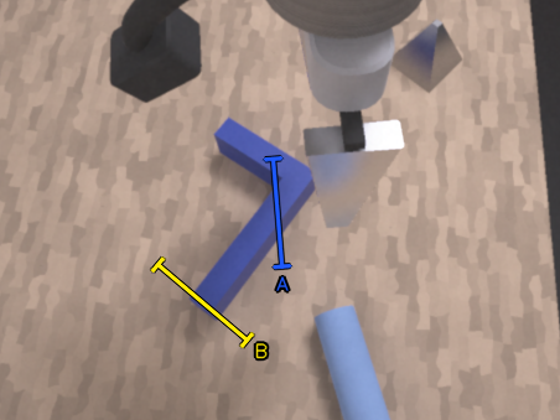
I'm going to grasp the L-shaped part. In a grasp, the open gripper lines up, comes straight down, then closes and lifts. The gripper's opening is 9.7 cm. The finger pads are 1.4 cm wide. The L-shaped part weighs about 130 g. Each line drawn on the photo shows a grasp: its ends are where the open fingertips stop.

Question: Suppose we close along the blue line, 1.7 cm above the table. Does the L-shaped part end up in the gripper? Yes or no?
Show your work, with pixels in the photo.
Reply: Open fingertips: (273, 158) and (282, 266)
Way in: a finger hits the L-shaped part at (265, 150).
Answer: No
